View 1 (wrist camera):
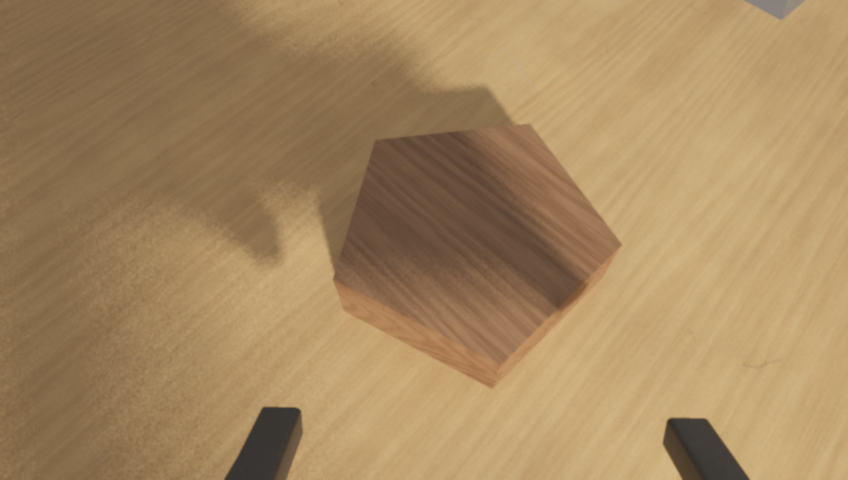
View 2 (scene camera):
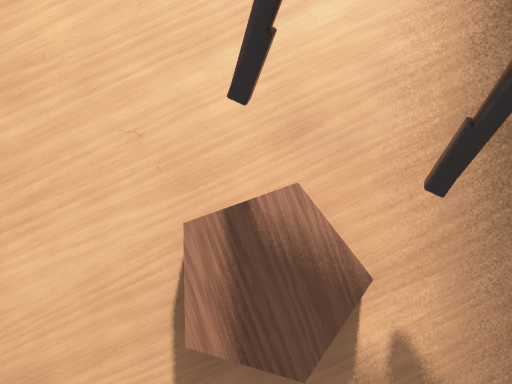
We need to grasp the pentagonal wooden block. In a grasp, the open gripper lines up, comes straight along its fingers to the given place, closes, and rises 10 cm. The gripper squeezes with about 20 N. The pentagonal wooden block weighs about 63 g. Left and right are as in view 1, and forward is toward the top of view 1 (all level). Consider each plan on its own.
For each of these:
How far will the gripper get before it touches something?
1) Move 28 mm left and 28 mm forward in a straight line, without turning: All the way
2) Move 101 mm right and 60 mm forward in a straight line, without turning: All the way
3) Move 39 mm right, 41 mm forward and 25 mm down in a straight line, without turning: About 43 mm
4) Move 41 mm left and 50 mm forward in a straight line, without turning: All the way
